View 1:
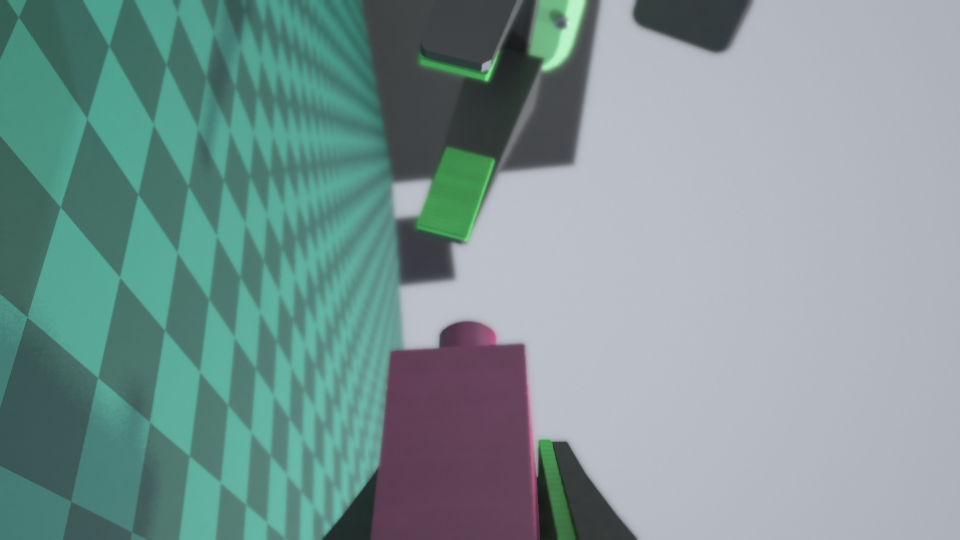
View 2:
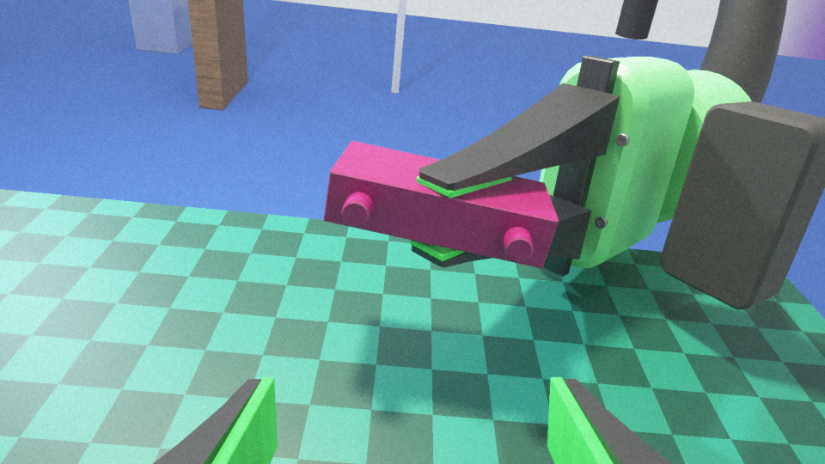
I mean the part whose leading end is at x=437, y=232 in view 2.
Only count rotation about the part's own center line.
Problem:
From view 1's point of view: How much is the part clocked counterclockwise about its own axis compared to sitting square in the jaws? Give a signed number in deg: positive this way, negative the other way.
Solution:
+6
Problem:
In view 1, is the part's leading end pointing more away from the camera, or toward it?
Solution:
Away
